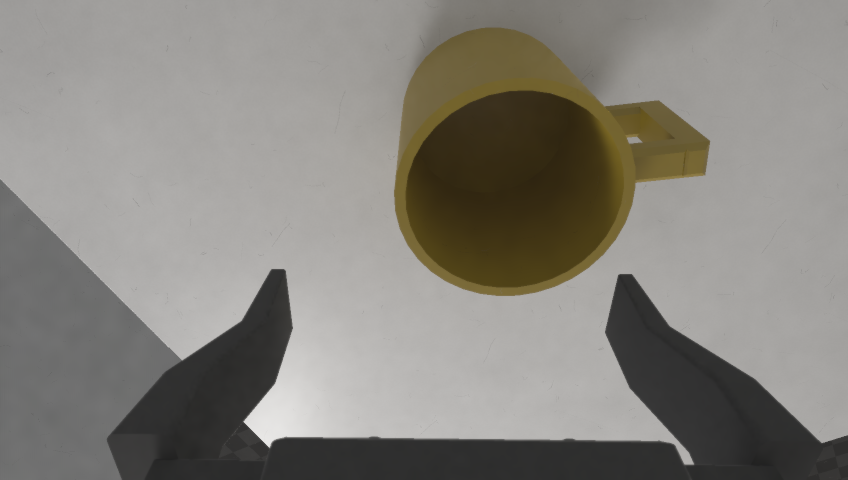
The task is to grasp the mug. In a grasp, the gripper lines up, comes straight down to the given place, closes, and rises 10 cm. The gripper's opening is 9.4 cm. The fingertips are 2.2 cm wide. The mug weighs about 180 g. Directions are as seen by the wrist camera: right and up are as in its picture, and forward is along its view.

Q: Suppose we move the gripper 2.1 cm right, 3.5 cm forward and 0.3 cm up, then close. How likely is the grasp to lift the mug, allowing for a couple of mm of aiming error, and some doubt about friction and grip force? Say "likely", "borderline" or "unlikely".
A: unlikely

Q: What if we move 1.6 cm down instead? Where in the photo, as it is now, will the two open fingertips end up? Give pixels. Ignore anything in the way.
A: [289, 356] and [611, 360]

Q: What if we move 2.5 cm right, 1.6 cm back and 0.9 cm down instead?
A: [368, 342] and [723, 346]

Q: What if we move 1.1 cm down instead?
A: [289, 337] and [611, 341]

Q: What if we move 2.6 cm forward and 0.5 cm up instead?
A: [307, 278] and [585, 282]
